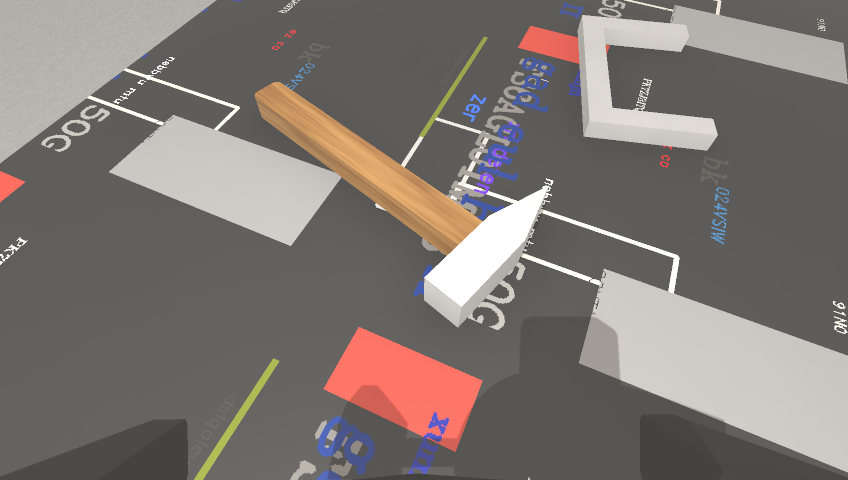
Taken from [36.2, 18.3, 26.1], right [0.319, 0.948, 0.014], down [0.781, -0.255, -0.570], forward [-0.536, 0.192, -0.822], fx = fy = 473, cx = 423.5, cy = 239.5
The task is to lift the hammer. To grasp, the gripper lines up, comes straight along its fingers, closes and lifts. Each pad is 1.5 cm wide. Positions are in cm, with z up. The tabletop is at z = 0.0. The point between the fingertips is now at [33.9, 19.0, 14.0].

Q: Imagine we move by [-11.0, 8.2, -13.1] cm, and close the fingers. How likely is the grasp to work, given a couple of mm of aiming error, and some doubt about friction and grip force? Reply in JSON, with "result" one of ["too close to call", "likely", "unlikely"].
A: {"result": "likely"}

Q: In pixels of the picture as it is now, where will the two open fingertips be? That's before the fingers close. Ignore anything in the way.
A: [399, 268] and [572, 267]

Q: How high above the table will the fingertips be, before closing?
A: 0.9 cm

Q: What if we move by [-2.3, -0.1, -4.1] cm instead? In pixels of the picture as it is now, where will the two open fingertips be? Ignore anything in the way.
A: [231, 406] and [553, 403]

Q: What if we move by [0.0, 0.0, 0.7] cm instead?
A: [177, 442] and [653, 437]
